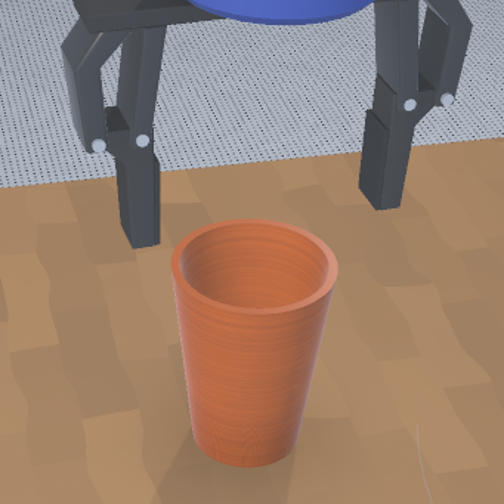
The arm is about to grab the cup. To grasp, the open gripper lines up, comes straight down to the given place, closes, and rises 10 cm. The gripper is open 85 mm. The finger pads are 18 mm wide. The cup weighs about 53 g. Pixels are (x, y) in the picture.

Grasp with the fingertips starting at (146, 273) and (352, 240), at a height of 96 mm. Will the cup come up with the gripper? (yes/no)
no
